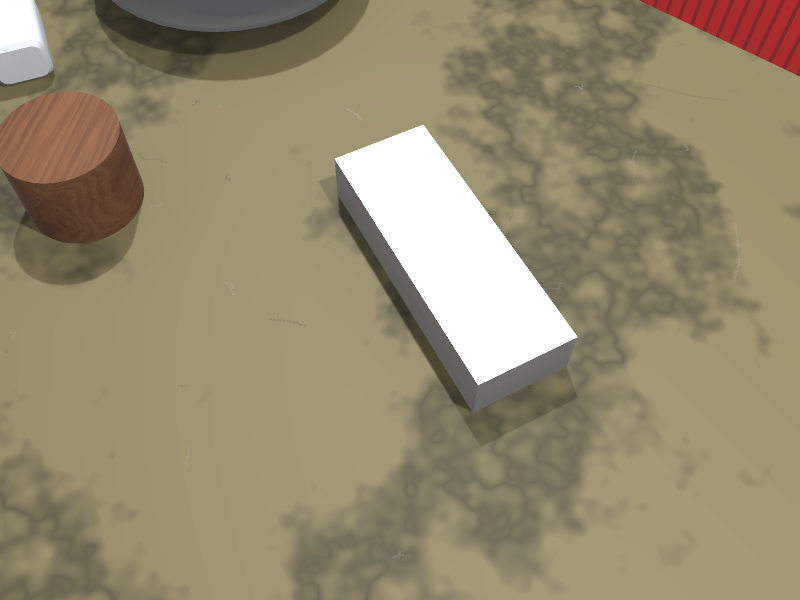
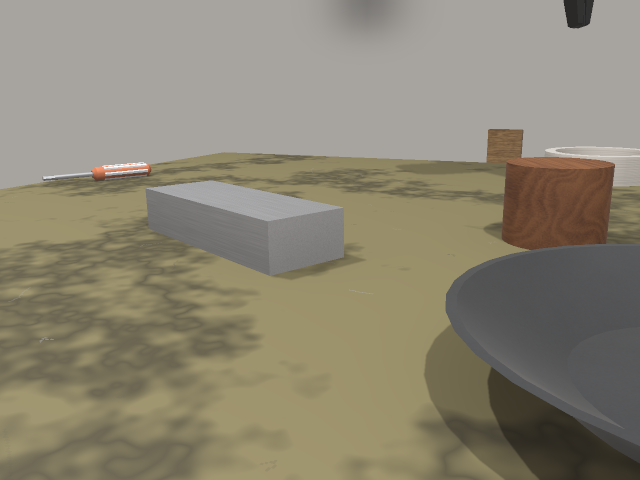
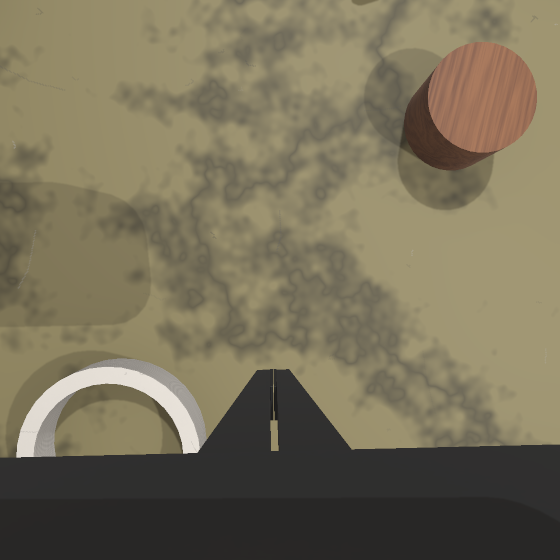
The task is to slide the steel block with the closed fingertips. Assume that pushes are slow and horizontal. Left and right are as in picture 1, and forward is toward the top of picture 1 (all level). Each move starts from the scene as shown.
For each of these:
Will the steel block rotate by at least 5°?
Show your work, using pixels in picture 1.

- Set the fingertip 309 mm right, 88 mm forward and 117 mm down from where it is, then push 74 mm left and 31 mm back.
Center of mass: (446, 259)
Path: (565, 257) to (396, 317)
Looking along the push, its line passes 14 mm left of the center of mass.
Pushing on the left turns it clockwise.
Answer: Yes.

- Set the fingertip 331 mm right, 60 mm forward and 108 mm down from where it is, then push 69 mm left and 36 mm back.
Center of mass: (446, 259)
Path: (628, 300) to (464, 379)
Looking along the push, its line passes 53 mm left of the center of mass.
Pushing on the left turns it clockwise.
Answer: Yes.
